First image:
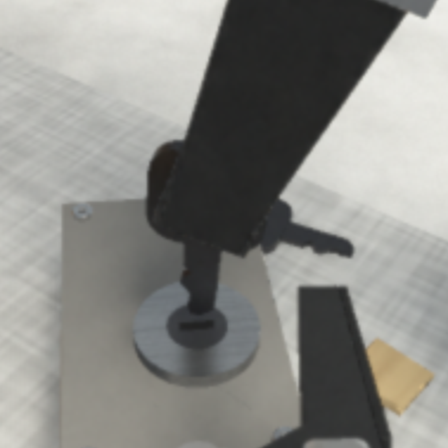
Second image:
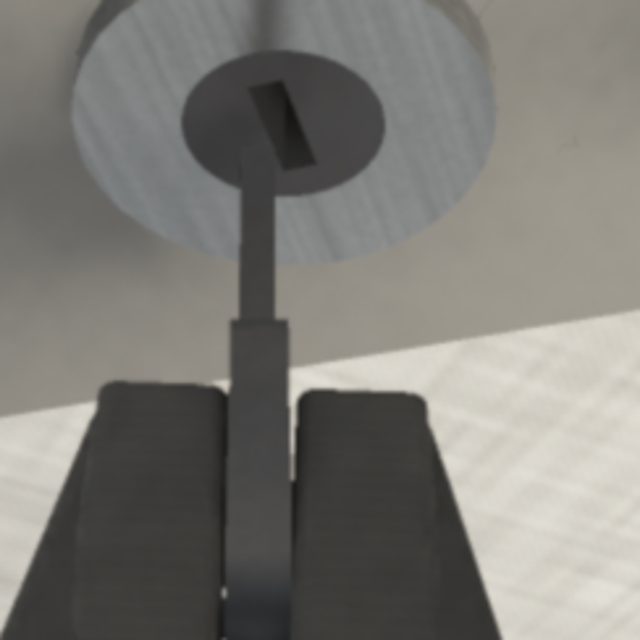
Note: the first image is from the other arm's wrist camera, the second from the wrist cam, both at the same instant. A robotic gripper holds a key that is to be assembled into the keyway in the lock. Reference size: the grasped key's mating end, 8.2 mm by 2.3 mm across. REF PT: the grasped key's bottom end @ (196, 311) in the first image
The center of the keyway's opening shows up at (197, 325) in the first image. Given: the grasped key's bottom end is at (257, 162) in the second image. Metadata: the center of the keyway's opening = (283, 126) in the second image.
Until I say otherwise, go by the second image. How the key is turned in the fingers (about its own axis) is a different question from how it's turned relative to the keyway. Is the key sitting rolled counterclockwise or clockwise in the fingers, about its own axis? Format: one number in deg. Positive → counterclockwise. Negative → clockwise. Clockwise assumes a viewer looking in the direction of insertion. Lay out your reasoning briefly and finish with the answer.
Across its tip, its midline runs from (240, 162) to (273, 162)
Square in the fingers, that would run from (240, 162) to (273, 162)
So it's rolled about 0°
So: 0

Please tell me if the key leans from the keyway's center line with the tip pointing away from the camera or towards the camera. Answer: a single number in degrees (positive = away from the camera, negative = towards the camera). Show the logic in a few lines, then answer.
Tip at (257, 162)
30 mm back along its center line: (254, 511)
If it were straight, that would be at (241, 527)
The difference has a component of 16.3 px towards the camera
At about 9.46 px/mm, that's 16.3 / 9.46 = 1.7 mm
Its tail end leans asin(1.7 / 30) = 3° that way, so its tip points away from the camera
So: 3

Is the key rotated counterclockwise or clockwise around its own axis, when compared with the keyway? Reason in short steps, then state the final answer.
Across its tip, its midline runs from (240, 162) to (273, 162)
Matched to the keyway, that would run from (241, 165) to (272, 158)
So it's rolled about 19° clockwise
So: Clockwise
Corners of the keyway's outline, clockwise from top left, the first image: (178, 323), (214, 320), (216, 328), (179, 331)
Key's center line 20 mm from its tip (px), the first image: (202, 250)
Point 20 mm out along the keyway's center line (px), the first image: (198, 263)
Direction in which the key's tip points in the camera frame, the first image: [-0.10, 0.77, 0.63]
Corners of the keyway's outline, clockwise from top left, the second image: (247, 86), (282, 79), (317, 164), (283, 170)
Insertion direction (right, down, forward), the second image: [0.04, -0.78, 0.62]
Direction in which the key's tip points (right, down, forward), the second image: [0.01, -0.74, 0.67]
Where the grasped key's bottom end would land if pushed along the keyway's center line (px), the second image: (258, 131)
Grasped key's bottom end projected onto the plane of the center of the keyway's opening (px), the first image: (196, 319)
